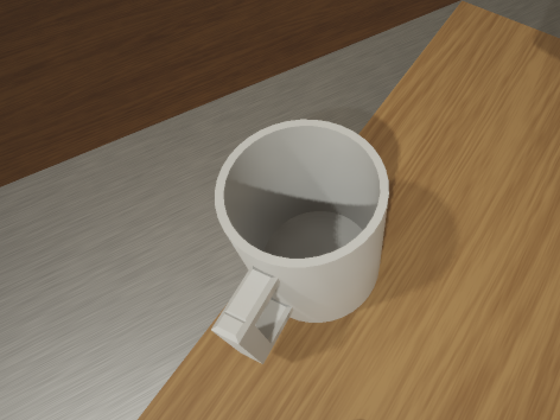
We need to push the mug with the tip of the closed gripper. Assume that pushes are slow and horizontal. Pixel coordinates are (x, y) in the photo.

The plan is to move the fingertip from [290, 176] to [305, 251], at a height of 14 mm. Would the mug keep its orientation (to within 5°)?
Yes.
